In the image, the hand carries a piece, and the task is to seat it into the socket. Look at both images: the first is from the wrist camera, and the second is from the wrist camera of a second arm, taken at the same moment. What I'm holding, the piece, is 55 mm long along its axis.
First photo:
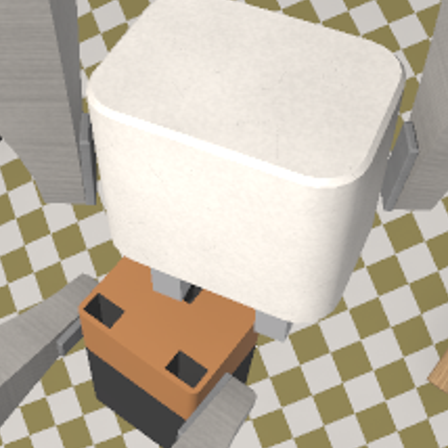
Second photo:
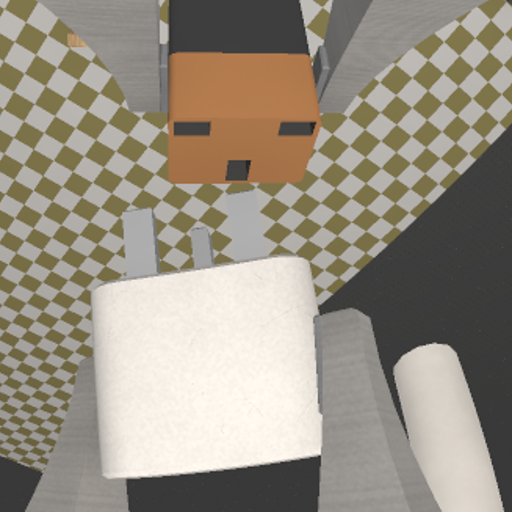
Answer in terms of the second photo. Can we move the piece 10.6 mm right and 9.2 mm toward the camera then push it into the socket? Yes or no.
No. Tilt the piece's back end 5° left and 2° toward the camera, pivoting on its tip. Roll it 11° clockwise, as seen from its back end. Then make that move, and slide it straight in.
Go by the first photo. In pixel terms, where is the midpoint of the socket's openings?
[172, 307]
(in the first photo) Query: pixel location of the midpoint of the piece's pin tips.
[241, 273]
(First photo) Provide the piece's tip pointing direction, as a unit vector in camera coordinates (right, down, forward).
[0.05, 0.60, 0.80]
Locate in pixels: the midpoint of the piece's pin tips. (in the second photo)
[196, 221]
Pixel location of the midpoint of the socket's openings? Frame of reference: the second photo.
[240, 153]
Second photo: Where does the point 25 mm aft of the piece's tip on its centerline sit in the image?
[209, 328]
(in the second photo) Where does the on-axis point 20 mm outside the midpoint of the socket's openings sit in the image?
[246, 236]
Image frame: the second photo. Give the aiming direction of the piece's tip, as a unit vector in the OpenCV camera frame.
[-0.09, -0.84, 0.53]
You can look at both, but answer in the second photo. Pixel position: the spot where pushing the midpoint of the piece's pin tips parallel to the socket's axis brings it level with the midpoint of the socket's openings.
[195, 176]
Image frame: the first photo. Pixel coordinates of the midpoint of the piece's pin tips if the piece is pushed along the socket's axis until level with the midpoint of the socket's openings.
[236, 299]
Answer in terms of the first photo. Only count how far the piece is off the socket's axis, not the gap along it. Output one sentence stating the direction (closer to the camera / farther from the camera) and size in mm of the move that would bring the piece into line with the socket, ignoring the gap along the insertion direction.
Move it 3.6 mm closer to the camera.
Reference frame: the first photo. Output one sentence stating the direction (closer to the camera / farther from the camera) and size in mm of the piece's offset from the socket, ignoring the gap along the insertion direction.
The piece is 3.6 mm farther from the camera.
